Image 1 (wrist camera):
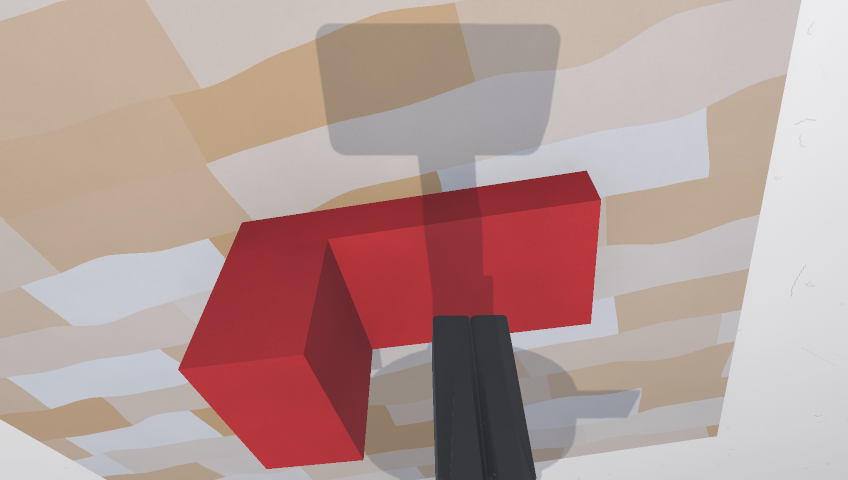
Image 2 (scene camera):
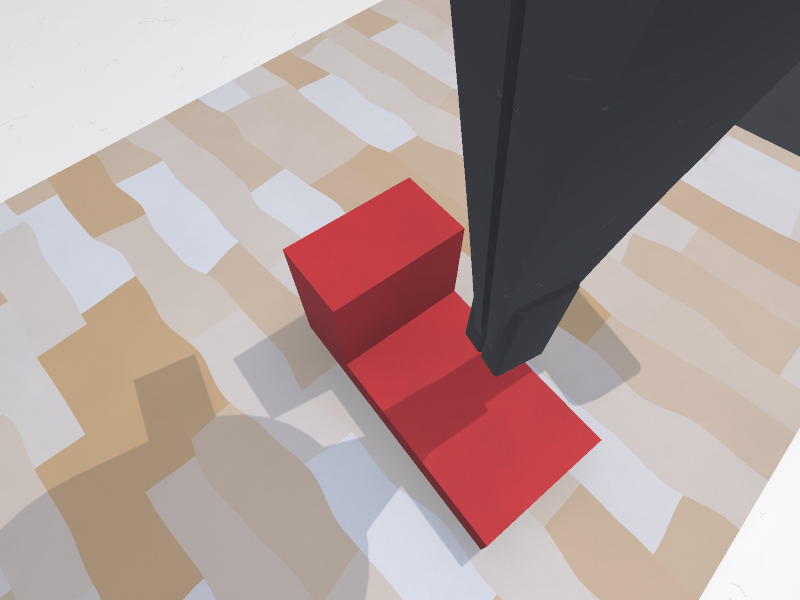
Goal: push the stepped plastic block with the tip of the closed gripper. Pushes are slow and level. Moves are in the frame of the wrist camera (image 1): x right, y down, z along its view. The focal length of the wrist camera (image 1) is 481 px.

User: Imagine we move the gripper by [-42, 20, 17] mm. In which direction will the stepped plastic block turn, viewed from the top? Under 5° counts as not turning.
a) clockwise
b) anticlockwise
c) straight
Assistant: c

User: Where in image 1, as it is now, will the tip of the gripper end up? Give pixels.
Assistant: [316, 395]

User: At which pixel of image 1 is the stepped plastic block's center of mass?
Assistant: [371, 308]

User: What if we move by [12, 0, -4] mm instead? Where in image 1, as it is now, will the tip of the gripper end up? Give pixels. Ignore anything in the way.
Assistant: [516, 340]

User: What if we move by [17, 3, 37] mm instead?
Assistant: [507, 323]

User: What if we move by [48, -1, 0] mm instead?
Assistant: [657, 334]

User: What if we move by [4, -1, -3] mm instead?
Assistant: [484, 336]

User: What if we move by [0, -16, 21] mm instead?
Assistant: [461, 269]
